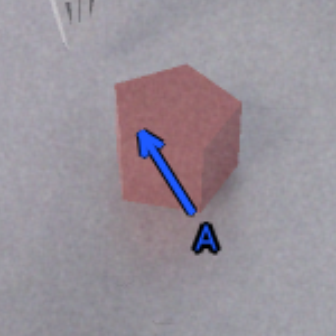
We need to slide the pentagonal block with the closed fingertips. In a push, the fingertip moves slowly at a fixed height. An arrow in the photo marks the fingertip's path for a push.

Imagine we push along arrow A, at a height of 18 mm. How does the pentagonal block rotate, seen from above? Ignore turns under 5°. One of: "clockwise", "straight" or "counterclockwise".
clockwise
